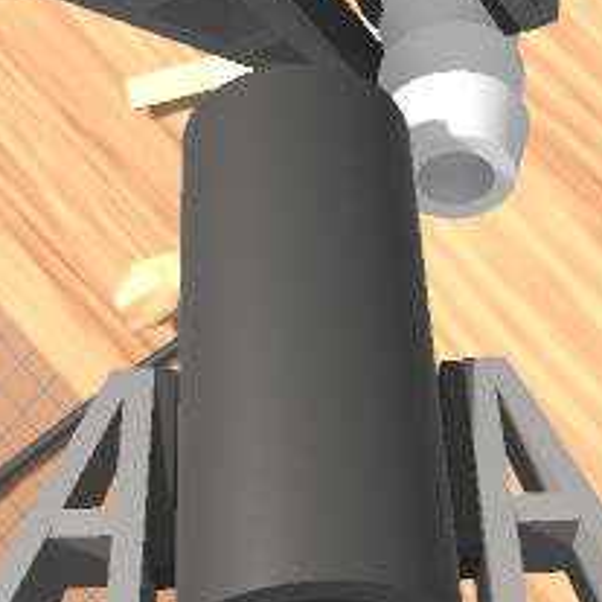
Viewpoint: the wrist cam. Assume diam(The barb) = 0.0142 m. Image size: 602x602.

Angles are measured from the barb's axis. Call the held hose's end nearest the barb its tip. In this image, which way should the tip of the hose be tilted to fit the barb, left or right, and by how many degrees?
Right, 4 degrees
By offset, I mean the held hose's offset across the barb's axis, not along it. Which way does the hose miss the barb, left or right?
left
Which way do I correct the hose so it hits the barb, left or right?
right
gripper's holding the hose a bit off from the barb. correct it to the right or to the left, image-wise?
to the right
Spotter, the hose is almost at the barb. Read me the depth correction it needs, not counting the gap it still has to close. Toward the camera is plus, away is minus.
-5.2 mm
